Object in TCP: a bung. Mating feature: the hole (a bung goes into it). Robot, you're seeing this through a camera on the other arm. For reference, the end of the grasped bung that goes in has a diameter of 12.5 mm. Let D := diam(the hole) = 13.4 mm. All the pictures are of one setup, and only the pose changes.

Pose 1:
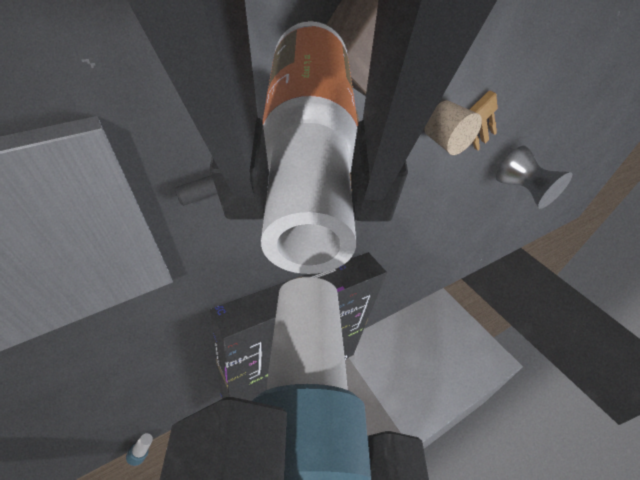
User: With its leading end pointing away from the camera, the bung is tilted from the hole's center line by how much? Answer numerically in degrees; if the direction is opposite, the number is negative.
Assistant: 0
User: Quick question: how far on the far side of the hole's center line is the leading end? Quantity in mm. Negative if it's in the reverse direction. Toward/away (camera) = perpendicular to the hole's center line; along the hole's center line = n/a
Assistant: 0
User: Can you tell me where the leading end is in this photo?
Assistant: (308, 294)

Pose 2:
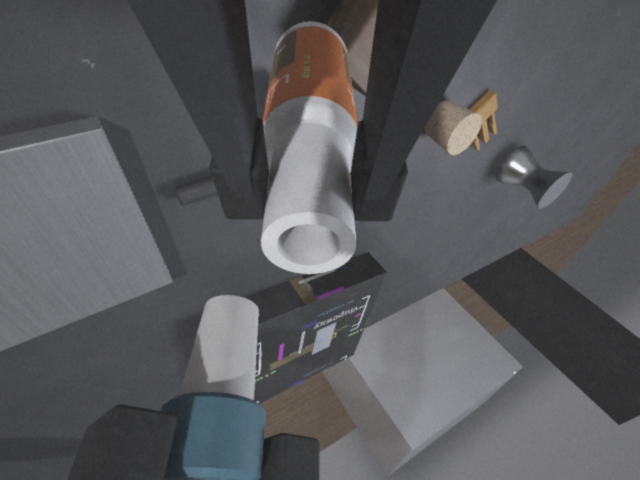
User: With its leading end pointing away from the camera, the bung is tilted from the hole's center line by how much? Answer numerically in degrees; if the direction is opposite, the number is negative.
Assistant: 0
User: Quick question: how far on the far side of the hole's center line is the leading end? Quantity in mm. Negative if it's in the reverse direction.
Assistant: 11
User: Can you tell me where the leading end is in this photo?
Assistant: (232, 309)

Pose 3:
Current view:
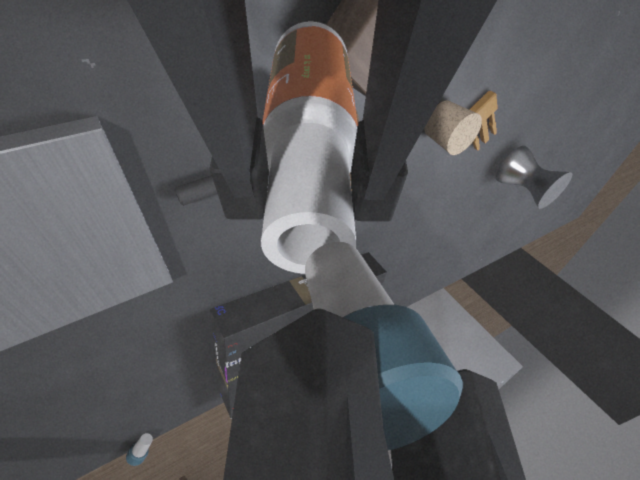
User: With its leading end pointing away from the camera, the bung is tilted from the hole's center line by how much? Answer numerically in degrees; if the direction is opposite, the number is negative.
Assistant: 15
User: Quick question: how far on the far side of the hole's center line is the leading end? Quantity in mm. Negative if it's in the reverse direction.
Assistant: -3
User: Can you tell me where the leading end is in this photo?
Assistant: (333, 265)

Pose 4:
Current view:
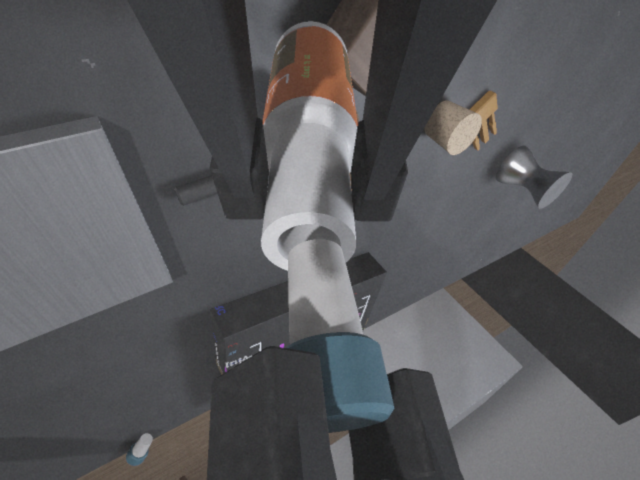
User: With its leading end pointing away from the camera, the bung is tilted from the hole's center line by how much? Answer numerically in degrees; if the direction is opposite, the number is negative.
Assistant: -4
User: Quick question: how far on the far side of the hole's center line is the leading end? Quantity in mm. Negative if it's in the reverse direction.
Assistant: -2
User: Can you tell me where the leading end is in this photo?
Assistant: (315, 255)

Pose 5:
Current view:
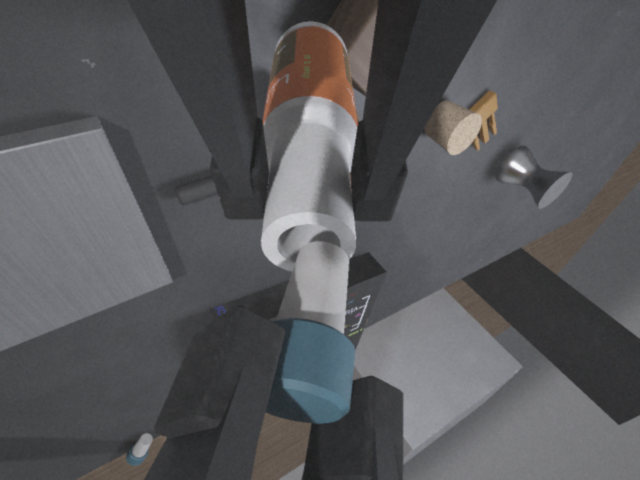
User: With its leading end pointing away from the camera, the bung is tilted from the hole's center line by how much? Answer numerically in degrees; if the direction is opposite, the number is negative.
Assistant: 2
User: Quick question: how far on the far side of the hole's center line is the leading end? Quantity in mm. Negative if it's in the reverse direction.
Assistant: 3
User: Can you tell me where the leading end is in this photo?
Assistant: (323, 259)

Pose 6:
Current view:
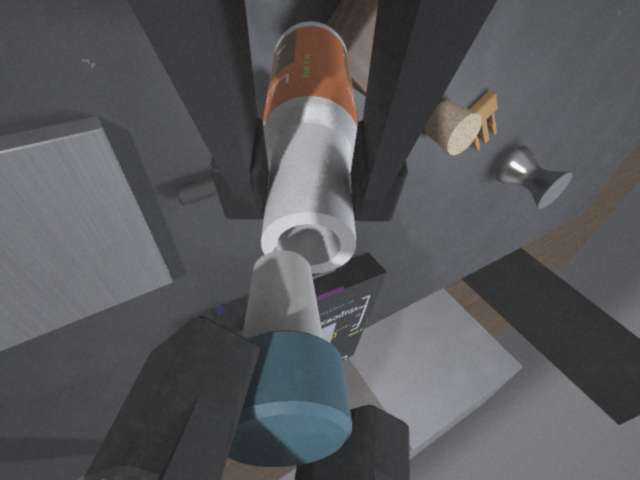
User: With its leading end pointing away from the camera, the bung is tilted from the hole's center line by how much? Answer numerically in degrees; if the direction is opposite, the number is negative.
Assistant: 11
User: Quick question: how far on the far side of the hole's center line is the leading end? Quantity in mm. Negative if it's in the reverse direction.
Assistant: -2
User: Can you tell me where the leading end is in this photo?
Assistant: (282, 272)

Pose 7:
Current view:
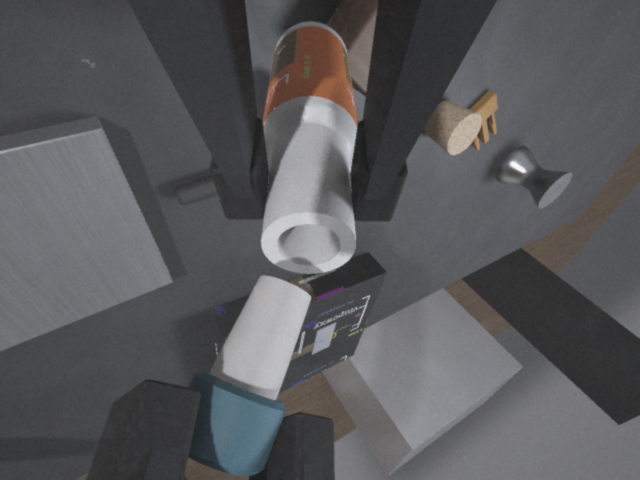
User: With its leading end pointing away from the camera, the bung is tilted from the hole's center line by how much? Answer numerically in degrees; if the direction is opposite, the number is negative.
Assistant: -19
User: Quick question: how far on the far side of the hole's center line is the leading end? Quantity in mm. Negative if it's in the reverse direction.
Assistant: 2
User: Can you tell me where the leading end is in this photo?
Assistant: (285, 288)

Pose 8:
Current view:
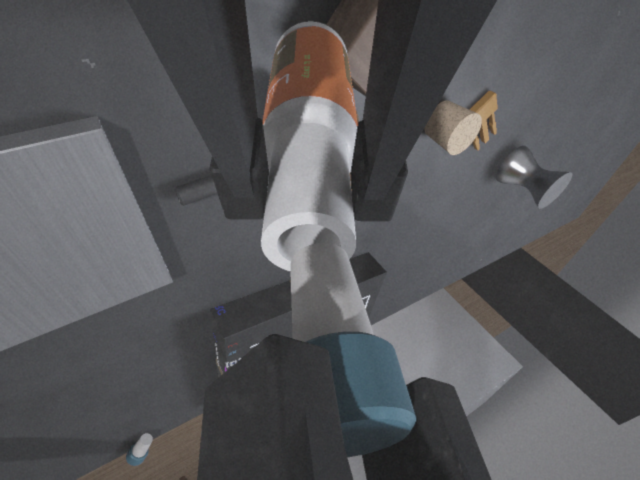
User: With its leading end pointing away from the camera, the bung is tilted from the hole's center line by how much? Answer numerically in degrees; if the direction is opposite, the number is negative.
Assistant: 4
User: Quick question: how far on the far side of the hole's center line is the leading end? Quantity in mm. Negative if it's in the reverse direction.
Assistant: -4
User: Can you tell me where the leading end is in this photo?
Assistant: (319, 263)
